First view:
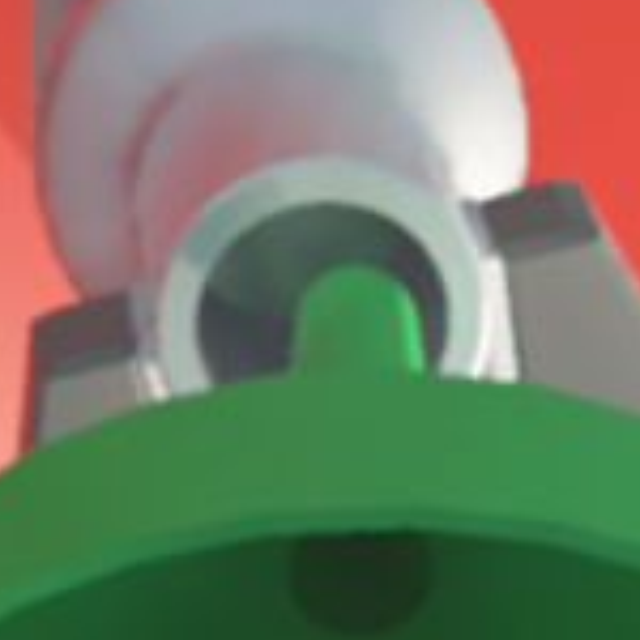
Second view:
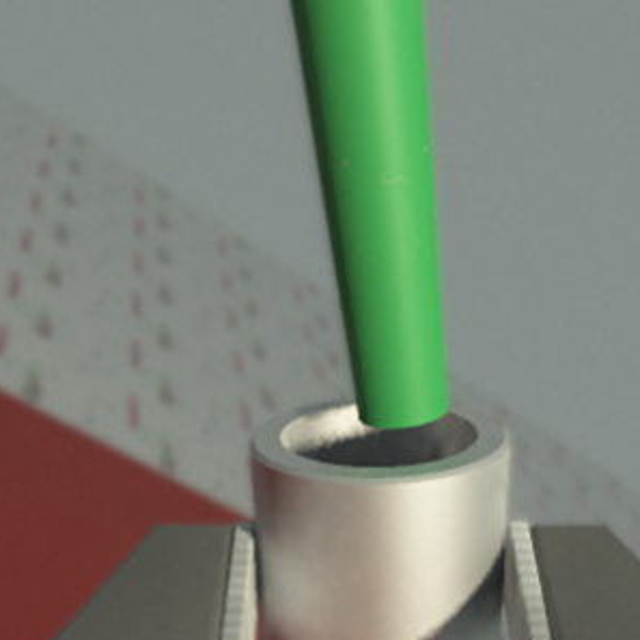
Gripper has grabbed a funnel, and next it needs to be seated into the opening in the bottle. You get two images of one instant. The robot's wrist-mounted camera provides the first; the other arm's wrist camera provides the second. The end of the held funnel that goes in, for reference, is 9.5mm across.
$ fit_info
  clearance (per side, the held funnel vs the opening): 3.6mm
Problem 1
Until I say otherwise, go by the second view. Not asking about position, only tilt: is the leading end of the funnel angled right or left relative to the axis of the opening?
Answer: right
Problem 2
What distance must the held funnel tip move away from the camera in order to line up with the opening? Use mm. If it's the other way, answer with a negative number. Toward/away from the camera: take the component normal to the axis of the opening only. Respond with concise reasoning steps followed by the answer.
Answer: The second view: leading end at (402, 413), opening at (378, 433)
The first view: leading end at (355, 324), opening at (322, 328)
Let g be the gap along the axis, d the offset away from the second view's camera, and s the offset to the right in the second view
s ≈ 2.0 mm
In the second view it looks 1.7 mm out along the axis: 0.95 g + 0.32 d = 1.7
In the first view it looks 0.3 mm out along the axis: 0.4 g - 0.92 d + 0.05 s = 0.3
Solving: g = 1.6 mm, d = 0.5 mm
Answer: -0.5
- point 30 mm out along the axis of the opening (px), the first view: (379, 549)
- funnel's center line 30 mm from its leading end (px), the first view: (360, 559)
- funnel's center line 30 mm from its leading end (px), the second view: (357, 14)
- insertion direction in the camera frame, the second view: [0.02, 0.89, 0.46]
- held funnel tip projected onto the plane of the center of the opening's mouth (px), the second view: (402, 431)
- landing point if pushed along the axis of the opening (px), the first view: (352, 314)
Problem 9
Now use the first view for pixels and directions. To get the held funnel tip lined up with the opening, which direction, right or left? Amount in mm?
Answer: left, 2.1 mm
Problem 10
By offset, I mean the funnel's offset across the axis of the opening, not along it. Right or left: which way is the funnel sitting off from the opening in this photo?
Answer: right
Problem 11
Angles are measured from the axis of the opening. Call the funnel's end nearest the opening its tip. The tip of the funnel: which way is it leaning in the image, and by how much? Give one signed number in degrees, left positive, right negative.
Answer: -6°
